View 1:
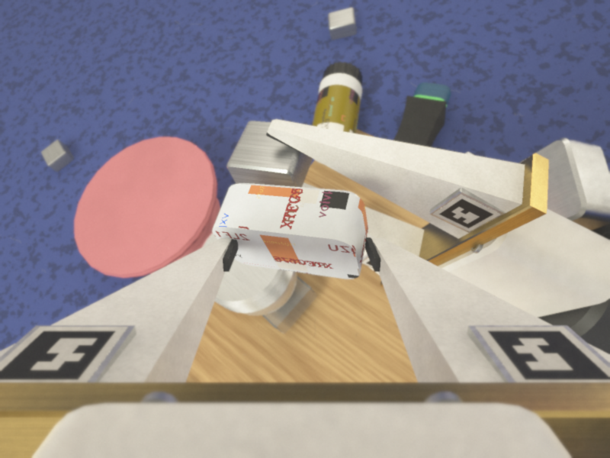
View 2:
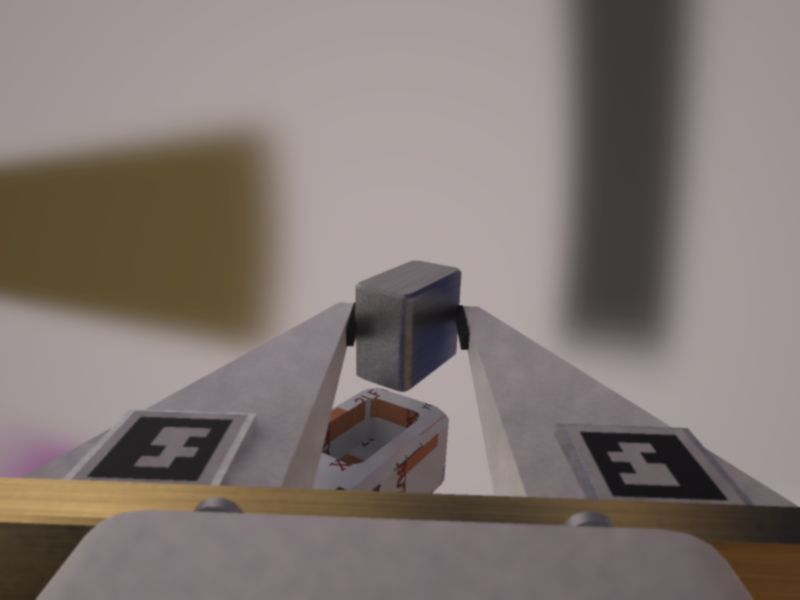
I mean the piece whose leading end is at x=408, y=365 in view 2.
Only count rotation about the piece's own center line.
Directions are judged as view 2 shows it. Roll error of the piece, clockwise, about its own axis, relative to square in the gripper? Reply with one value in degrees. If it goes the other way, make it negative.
31.0
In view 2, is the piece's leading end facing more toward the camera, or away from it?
Away
